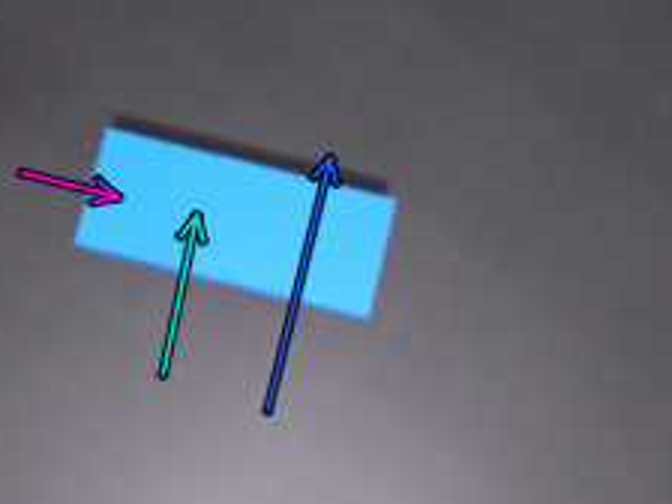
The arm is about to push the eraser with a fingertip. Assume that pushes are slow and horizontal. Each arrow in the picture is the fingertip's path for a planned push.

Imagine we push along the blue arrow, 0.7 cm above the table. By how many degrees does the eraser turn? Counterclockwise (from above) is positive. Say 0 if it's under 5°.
52
